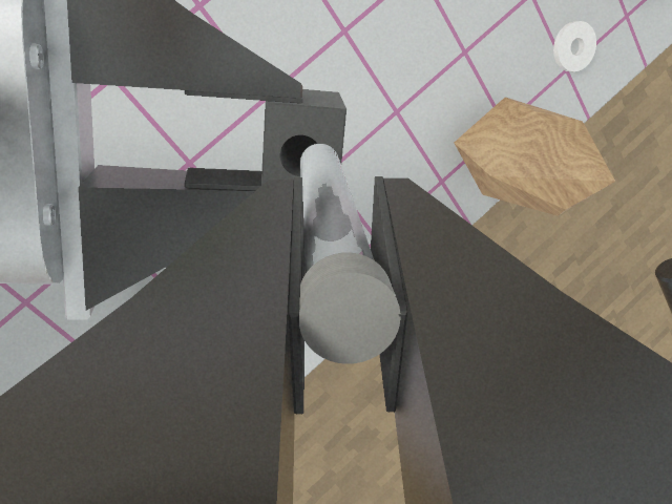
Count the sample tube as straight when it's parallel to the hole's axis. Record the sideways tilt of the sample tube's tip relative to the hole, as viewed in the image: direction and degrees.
Left, 1.9°
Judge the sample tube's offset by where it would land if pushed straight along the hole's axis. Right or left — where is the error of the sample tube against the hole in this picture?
Right
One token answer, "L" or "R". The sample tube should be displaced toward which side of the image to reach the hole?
L
